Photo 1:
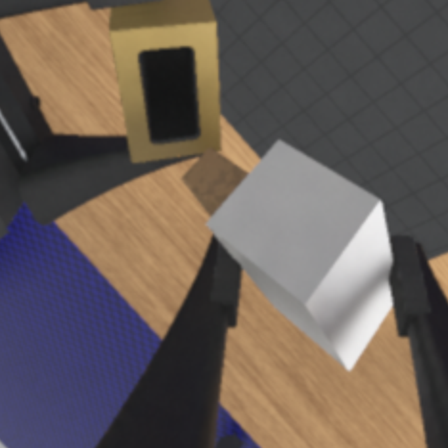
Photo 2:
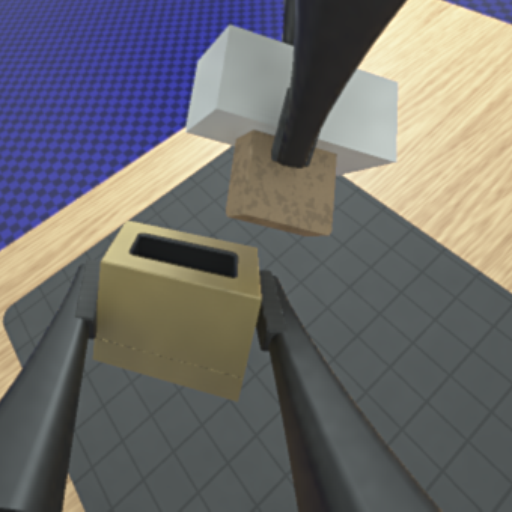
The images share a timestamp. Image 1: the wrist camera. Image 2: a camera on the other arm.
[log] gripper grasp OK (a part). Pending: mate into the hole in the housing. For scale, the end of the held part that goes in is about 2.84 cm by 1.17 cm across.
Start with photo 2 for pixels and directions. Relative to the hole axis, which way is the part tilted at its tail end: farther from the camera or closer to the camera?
farther
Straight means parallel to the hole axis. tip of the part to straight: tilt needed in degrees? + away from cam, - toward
+34°
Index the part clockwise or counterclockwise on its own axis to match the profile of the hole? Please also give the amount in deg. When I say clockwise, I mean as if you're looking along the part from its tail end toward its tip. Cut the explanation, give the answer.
clockwise, 23°
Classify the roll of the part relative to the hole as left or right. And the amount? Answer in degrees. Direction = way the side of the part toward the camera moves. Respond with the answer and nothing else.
right, 23°
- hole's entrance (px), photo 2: (184, 253)
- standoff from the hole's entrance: 10.5 mm
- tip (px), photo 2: (276, 226)
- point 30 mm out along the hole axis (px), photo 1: (180, 173)
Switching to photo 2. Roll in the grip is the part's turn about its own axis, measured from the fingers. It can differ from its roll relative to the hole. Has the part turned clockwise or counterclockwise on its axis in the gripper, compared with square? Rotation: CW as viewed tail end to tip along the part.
counterclockwise
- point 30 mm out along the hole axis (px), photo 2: (198, 157)
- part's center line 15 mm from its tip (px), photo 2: (282, 177)
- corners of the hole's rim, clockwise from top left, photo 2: (140, 233), (235, 253), (235, 277), (130, 253)
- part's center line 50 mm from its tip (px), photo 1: (357, 294)
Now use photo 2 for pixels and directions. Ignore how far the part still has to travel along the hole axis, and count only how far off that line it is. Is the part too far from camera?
Yes
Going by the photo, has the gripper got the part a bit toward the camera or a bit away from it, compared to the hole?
A bit away from the camera, 10.2 mm.
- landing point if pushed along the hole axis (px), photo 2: (269, 257)
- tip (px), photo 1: (212, 186)
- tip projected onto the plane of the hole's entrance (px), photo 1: (207, 162)
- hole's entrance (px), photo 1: (171, 98)
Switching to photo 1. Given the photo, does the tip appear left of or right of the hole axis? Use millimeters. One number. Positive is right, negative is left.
7.1
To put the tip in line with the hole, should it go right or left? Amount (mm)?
left, 7.1 mm
